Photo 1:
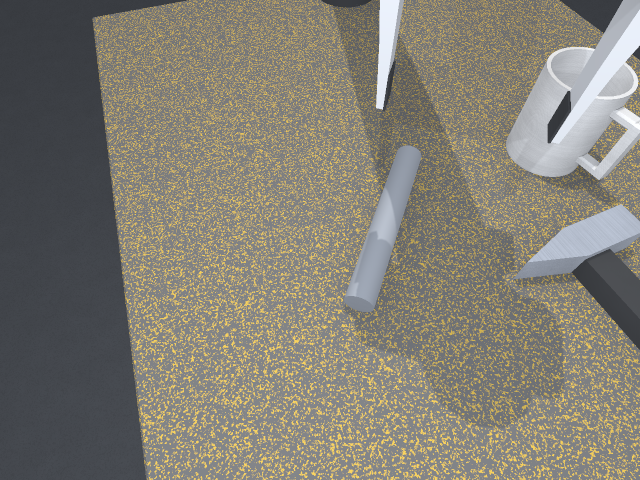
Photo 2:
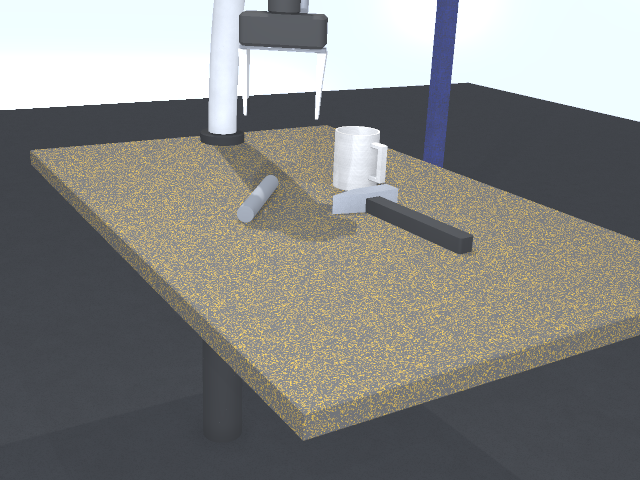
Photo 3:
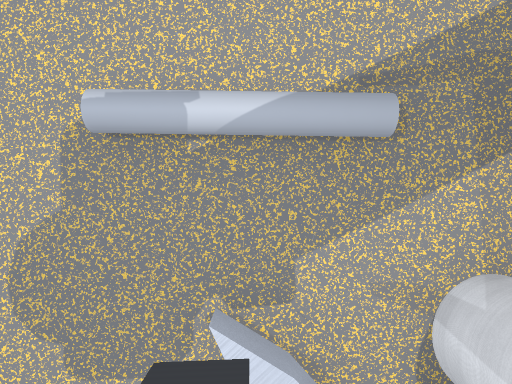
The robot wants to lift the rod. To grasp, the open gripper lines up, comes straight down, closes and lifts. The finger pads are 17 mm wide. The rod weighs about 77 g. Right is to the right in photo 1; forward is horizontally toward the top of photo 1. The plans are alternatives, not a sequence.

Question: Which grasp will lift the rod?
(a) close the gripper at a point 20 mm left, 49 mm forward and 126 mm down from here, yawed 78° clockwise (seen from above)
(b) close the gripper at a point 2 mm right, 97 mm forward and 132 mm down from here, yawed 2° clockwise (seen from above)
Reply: (b)

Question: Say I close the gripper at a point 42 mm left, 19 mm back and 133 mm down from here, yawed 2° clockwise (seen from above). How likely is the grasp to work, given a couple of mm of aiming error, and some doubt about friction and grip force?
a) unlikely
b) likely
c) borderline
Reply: b

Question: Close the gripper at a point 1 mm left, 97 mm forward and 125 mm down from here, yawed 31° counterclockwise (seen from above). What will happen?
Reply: It slips out as the fingers close.

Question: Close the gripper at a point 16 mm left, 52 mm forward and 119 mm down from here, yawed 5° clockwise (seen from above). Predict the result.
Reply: It slips out of the fingers as they lift.

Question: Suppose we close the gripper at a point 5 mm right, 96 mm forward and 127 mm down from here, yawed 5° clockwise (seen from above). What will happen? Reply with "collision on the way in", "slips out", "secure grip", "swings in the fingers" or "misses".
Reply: secure grip

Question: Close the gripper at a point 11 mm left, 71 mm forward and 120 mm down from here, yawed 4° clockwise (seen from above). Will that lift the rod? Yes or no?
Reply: No
